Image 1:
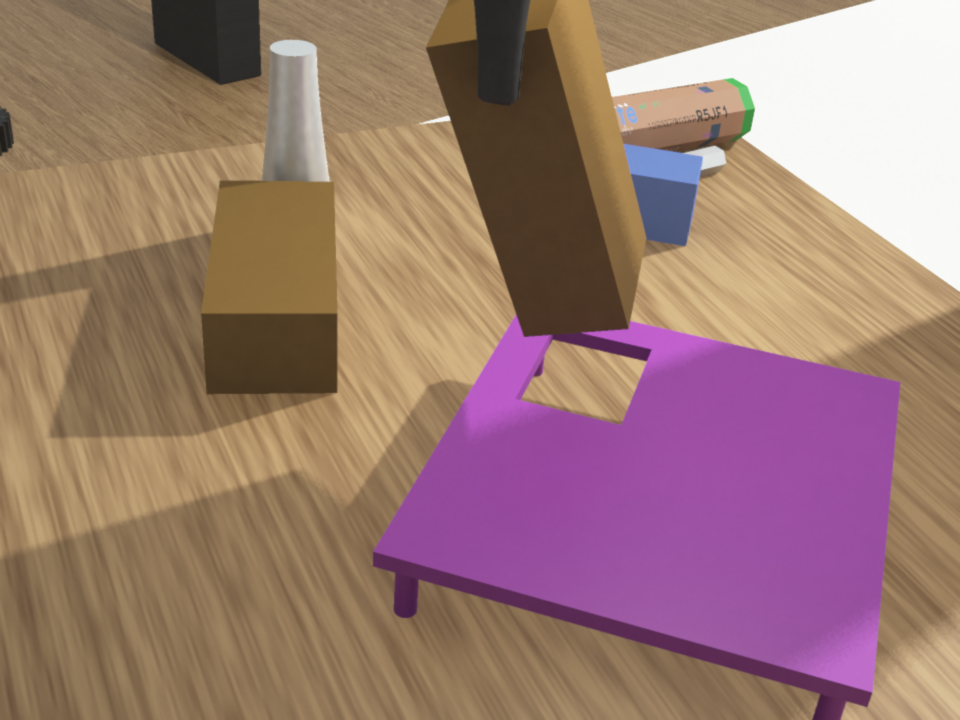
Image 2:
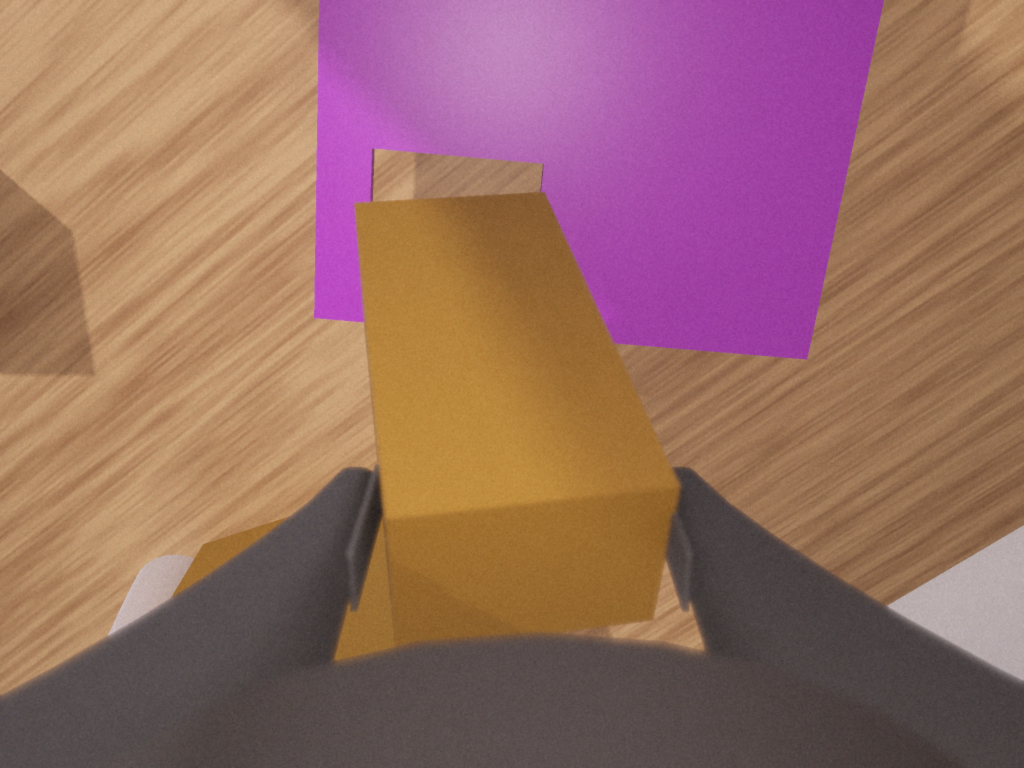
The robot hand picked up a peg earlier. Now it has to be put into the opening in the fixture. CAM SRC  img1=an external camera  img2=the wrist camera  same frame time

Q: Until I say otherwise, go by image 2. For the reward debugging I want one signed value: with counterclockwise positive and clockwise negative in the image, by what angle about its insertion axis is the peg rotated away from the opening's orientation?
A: 5°
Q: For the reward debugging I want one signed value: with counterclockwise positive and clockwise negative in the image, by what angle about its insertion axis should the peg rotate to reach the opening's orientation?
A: -5°
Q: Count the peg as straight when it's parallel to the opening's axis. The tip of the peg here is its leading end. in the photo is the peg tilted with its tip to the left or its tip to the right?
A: left
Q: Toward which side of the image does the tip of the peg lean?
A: Left
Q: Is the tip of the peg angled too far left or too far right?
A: Too far left
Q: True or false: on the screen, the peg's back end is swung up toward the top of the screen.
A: False
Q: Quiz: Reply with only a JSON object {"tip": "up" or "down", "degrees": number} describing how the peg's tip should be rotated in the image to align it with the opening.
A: {"tip": "down", "degrees": 18}
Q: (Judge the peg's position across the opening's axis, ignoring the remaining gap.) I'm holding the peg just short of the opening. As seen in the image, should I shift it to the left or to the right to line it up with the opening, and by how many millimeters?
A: To the left, 1 mm
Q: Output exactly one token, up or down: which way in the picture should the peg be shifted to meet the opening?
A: up
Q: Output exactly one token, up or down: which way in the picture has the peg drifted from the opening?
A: down
